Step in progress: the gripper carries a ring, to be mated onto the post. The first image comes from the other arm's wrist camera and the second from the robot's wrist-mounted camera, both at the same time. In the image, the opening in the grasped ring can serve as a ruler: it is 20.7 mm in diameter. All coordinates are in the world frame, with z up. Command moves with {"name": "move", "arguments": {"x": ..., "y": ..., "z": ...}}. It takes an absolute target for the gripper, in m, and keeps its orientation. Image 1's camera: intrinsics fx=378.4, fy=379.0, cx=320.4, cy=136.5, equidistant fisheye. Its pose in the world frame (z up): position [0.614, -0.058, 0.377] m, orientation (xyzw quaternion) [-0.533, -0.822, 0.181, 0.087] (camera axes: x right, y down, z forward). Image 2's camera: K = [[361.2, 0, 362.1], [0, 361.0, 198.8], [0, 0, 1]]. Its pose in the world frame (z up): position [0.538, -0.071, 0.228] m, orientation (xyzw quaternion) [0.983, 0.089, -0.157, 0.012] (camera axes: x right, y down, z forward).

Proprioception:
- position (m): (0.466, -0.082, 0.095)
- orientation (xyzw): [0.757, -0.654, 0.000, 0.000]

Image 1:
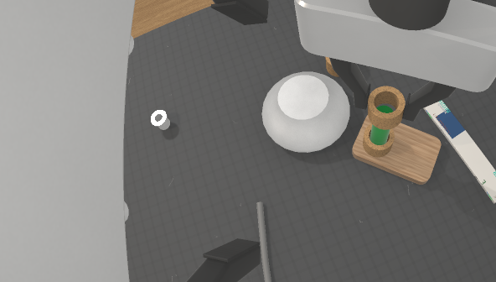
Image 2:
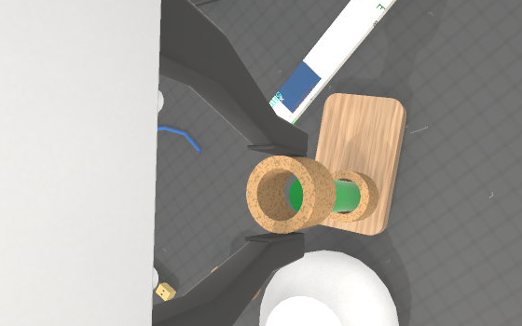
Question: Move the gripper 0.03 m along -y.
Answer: {"name": "move", "arguments": {"x": 0.466, "y": -0.112, "z": 0.095}}
